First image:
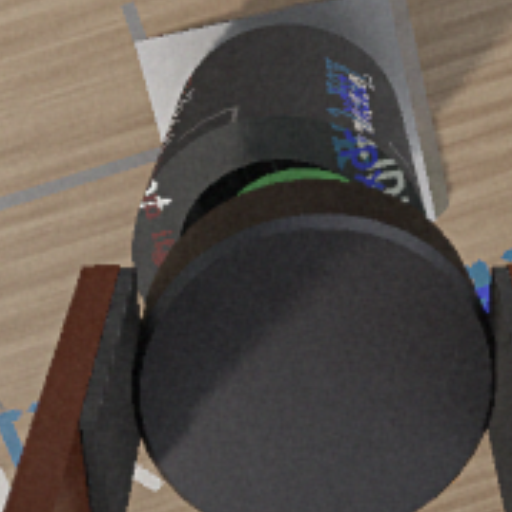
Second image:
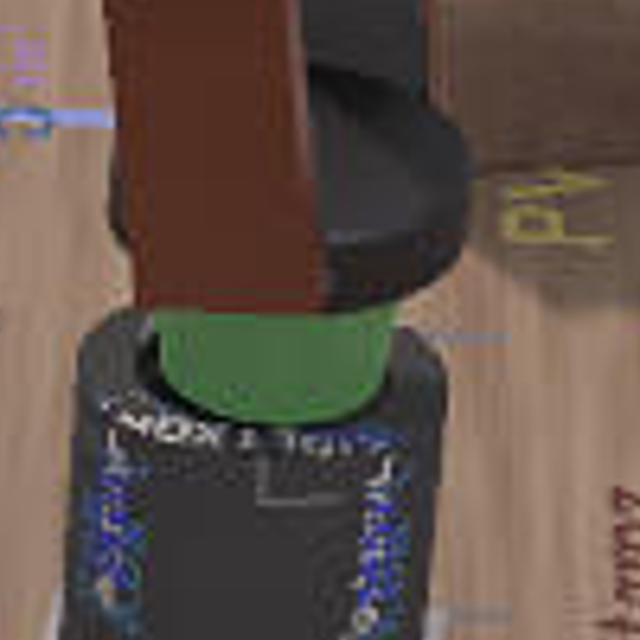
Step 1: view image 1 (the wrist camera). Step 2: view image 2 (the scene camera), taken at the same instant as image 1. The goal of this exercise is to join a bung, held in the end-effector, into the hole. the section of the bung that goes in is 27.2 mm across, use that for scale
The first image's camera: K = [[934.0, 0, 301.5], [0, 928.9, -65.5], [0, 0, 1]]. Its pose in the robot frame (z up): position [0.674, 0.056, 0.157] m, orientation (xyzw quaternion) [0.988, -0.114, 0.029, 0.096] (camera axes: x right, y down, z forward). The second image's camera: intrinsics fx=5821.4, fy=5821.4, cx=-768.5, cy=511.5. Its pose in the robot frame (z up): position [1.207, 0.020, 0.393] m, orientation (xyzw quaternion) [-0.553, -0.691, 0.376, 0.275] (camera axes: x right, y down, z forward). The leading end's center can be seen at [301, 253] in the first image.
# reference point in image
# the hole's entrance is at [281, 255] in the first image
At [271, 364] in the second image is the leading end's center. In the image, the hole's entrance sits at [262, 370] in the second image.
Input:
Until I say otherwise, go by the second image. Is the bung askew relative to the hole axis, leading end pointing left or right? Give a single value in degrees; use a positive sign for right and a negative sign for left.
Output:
-1
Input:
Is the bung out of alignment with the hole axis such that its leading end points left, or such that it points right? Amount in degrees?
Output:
Left, 1 degree
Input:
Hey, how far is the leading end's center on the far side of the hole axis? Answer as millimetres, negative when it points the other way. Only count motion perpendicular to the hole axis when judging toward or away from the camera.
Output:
-3.0
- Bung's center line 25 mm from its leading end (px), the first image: [315, 374]
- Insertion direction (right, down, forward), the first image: [0.01, -0.20, 0.98]
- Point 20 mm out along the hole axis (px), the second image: [275, 206]
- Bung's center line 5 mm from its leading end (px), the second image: [275, 325]
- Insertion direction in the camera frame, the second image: [0.01, 0.87, 0.49]
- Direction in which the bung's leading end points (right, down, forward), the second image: [0.02, 0.83, 0.56]
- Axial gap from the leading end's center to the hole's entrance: 2.3 mm
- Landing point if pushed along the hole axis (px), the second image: [269, 383]
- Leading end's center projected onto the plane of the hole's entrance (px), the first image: [301, 244]
